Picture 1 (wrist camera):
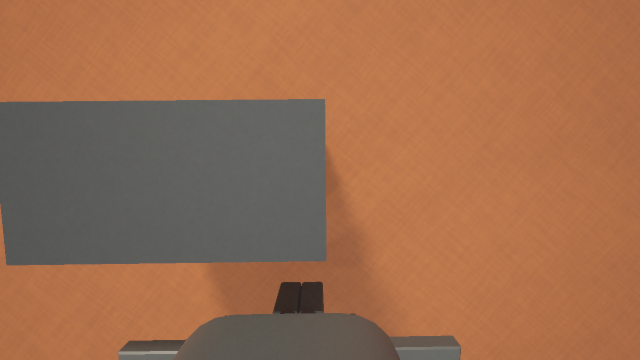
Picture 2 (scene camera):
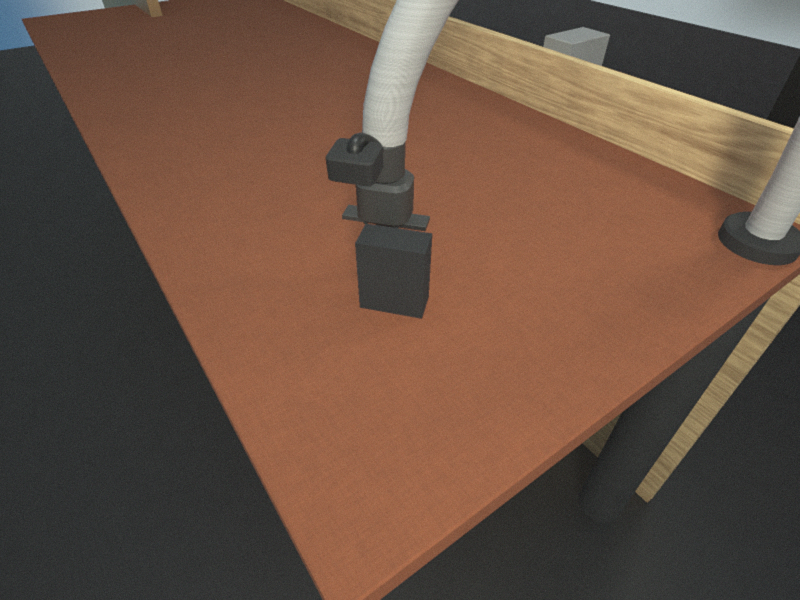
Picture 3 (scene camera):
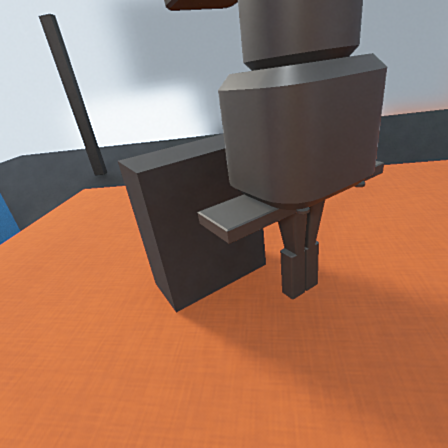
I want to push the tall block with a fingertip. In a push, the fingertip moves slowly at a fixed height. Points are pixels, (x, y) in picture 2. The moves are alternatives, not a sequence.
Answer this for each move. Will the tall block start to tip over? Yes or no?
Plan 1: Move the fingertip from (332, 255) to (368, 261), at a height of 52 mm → No
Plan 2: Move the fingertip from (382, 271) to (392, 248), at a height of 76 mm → Yes
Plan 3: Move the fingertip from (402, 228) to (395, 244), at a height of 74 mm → Yes
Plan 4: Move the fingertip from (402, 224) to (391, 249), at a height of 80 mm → Yes
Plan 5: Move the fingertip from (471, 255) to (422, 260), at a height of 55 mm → No
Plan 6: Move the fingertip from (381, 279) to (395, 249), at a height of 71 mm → Yes
